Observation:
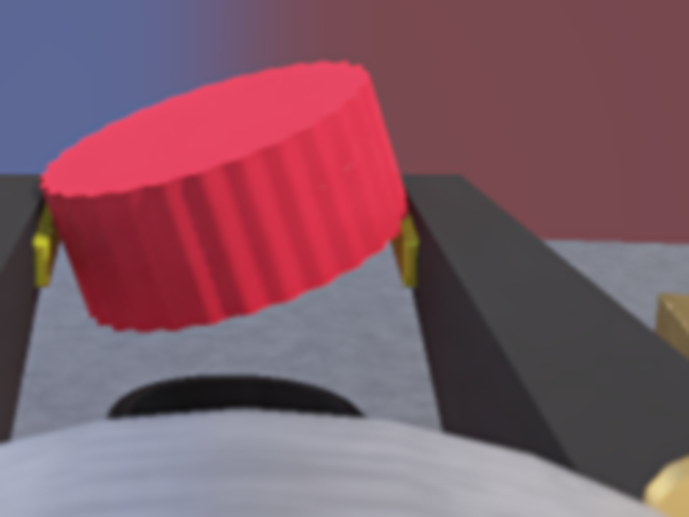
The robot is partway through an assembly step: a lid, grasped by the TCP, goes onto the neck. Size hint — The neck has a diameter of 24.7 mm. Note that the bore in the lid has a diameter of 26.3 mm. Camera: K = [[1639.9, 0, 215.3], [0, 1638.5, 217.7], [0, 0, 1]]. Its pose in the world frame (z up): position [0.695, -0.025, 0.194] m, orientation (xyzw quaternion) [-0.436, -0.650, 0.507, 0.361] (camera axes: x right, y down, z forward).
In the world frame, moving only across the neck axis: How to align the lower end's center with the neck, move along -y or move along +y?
+y
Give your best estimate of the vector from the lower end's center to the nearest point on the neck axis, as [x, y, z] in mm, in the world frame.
[3.1, 0.7, 0.0]
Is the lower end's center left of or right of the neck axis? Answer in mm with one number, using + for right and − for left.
0.4
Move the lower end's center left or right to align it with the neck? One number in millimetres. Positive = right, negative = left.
-0.4
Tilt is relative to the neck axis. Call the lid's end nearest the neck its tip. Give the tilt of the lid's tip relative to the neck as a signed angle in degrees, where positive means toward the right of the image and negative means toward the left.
+20°
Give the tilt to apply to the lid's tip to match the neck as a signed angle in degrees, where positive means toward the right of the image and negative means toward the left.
-20°
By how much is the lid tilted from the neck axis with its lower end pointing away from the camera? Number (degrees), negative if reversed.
5
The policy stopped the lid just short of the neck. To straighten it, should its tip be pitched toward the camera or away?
Its tip should be pitched toward the camera.
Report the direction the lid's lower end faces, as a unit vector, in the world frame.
[-0.19, 0.29, -0.94]
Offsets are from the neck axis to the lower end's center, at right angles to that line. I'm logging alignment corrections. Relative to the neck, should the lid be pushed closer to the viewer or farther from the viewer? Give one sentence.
It should be pushed closer to the viewer.
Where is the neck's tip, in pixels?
(237, 414)
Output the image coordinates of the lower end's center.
(246, 255)
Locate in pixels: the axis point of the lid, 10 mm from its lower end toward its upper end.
(213, 157)
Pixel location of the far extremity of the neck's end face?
(239, 374)
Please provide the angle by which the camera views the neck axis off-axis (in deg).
70°
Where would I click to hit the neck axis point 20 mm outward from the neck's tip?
(244, 206)
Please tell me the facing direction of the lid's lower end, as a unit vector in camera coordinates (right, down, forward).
[0.31, 0.91, 0.28]
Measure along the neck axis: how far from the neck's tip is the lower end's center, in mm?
14.6 mm
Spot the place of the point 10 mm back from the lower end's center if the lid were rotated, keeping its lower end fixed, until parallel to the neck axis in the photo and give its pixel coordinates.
(250, 150)
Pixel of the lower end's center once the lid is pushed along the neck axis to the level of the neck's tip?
(242, 403)
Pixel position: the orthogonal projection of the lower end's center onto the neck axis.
(242, 263)
